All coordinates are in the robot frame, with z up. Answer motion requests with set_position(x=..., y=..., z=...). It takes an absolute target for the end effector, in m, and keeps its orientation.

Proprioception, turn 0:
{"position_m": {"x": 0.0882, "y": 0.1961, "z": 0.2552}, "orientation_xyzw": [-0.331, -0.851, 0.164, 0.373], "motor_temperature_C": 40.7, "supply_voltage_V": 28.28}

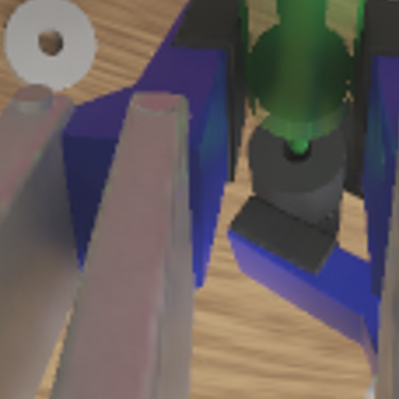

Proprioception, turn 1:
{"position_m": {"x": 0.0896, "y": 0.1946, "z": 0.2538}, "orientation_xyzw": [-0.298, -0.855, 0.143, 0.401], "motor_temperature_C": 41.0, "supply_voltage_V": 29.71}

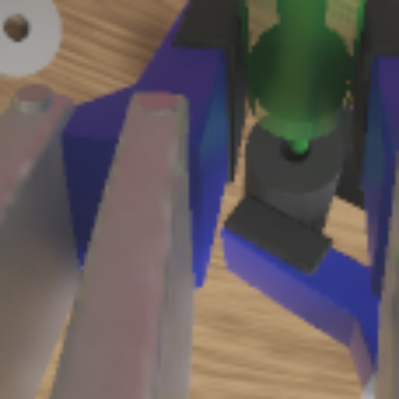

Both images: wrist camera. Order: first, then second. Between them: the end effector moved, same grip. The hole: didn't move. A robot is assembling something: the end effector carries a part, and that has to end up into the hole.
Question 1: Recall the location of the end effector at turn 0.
{"x": 0.0882, "y": 0.1961, "z": 0.2552}
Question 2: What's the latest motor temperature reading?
41.0 C
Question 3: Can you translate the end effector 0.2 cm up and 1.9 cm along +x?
set_position(x=0.1086, y=0.1946, z=0.2558)
